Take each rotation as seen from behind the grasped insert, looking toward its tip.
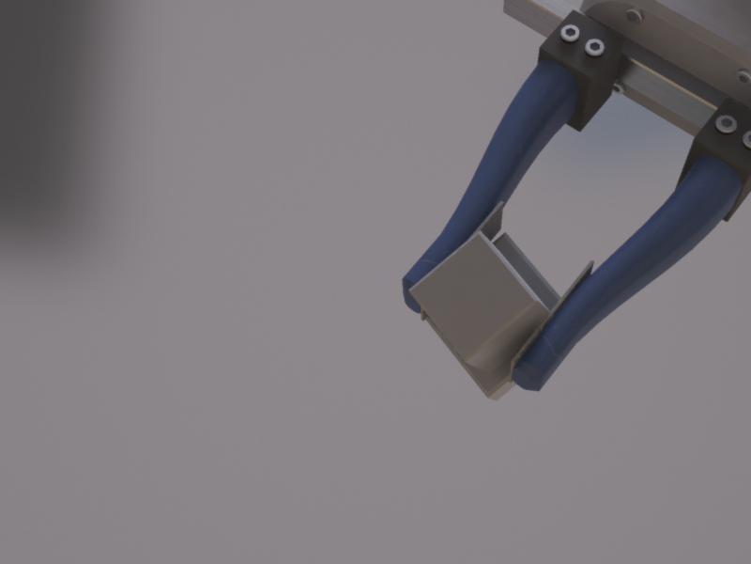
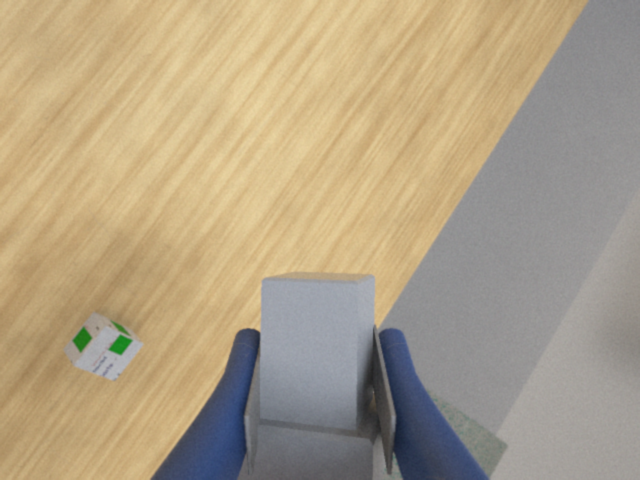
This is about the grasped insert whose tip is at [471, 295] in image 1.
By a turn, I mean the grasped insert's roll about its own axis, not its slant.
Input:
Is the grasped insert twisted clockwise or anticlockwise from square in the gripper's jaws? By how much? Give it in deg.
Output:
anticlockwise, 15.8°
